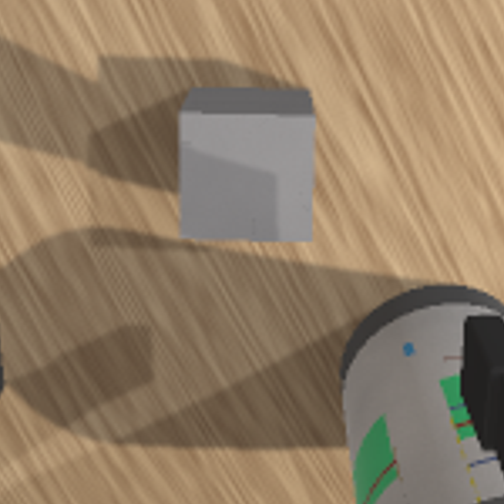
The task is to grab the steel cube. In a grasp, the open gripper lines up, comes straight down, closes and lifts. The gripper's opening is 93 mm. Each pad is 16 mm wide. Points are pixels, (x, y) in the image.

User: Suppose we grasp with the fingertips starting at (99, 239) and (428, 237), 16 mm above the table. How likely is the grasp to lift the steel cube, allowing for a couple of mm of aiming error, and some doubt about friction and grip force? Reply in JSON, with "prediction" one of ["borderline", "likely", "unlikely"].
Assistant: {"prediction": "borderline"}
